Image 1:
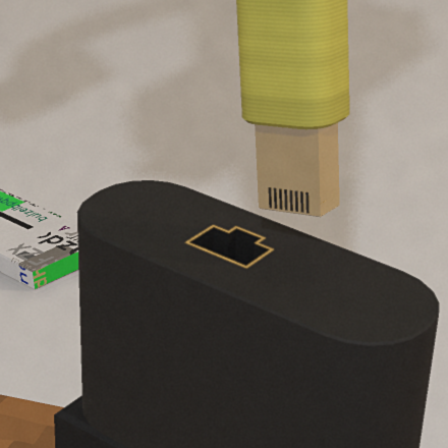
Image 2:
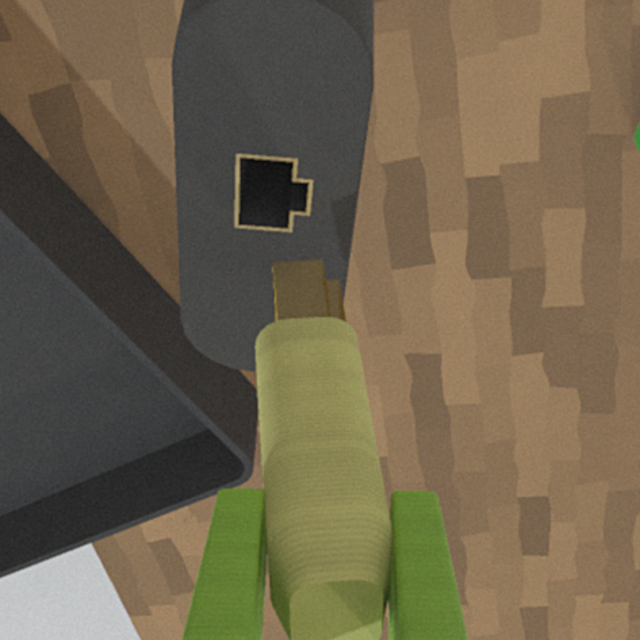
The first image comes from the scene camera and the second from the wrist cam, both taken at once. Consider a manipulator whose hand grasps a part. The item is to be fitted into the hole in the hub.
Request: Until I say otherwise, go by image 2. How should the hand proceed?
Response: Tilt the part's back end 6 deg left and 11 deg away from the camera, pivoting on its tip. Roll it 4 deg clockwise, as seen from its back end. Move the part 5.5 mm left and 9.8 mm towards the camera. Then slide it straight in.
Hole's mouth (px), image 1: (229, 246)
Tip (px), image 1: (299, 207)
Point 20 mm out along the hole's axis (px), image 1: (234, 139)
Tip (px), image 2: (298, 295)
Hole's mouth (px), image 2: (265, 194)
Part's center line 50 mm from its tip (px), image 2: (333, 596)
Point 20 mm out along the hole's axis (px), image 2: (254, 304)
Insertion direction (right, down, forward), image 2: [0.02, -0.76, 0.65]
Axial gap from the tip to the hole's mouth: 8.7 mm
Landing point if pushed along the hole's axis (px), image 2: (301, 250)
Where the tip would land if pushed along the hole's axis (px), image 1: (295, 252)
